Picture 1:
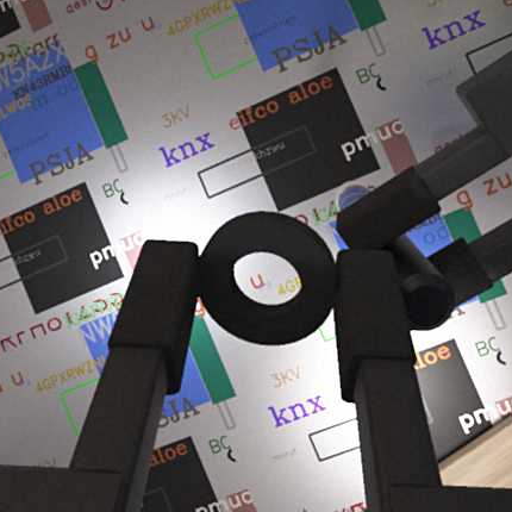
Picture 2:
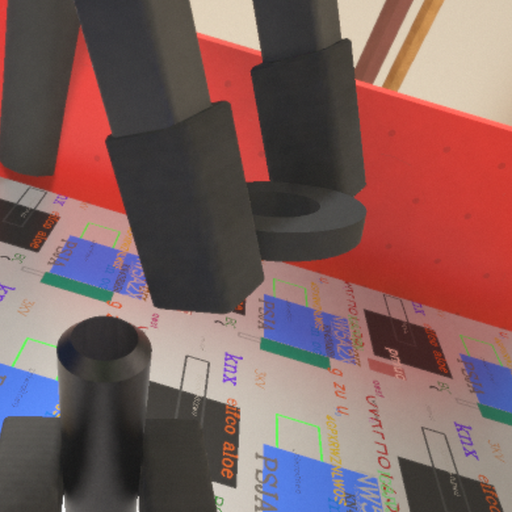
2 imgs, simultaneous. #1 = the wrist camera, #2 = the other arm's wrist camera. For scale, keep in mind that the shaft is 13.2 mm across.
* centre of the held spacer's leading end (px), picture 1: (268, 273)
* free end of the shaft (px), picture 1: (426, 306)
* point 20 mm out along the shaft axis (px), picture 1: (458, 353)
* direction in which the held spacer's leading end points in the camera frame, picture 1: [0.15, -0.32, 0.94]
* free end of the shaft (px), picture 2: (104, 337)
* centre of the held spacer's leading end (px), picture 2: (271, 230)
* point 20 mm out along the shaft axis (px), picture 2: (107, 205)
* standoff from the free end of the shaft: 4 mm
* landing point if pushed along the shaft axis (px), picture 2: (265, 254)
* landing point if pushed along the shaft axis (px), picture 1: (268, 266)
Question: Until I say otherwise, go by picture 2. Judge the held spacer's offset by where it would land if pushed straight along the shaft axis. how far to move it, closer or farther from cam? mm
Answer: closer, 26 mm
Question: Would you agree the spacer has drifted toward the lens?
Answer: No
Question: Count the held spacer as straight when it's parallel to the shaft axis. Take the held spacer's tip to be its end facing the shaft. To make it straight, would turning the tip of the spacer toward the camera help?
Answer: No
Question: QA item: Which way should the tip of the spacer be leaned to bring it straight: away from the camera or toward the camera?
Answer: The tip should be leaned 11.7° away from the camera.
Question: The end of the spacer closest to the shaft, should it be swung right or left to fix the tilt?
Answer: It should be swung left.
